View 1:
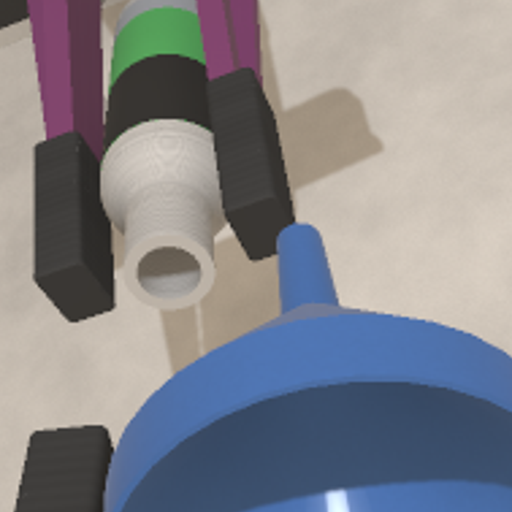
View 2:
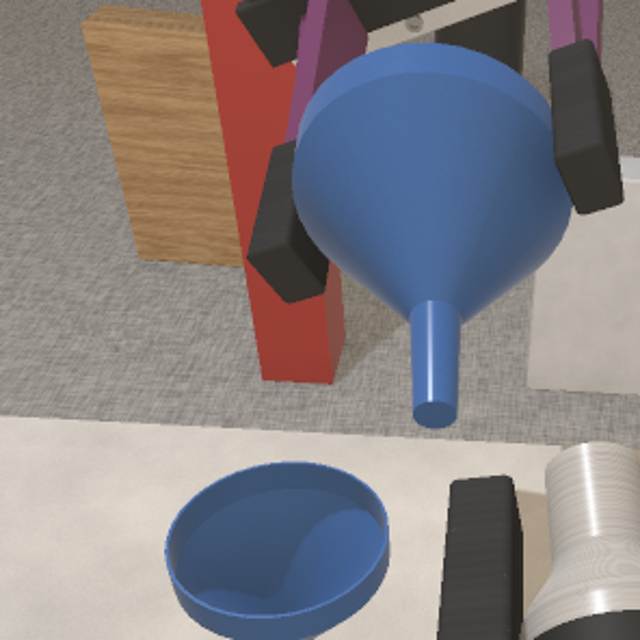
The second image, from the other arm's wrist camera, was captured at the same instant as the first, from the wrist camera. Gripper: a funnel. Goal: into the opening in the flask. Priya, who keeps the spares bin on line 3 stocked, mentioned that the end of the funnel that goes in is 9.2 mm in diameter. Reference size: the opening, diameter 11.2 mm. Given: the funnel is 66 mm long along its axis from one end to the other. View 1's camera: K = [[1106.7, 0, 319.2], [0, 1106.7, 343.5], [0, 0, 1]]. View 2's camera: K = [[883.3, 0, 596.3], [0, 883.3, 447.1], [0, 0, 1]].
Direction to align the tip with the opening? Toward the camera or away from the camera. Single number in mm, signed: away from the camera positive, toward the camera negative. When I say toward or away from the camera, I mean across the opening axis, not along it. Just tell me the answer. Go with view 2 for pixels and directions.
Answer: 2.3

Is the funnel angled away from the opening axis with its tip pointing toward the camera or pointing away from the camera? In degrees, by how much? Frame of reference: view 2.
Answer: 0 degrees
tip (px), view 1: x=299, y=242
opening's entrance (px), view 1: x=169, y=273
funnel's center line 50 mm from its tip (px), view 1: x=334, y=462
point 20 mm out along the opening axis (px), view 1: x=168, y=344
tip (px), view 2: x=435, y=415
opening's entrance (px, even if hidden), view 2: x=593, y=471
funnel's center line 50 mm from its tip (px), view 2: x=436, y=220
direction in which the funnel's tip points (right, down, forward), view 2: [0.10, 0.80, -0.59]
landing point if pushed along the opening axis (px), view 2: x=434, y=473
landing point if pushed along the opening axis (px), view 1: x=293, y=203
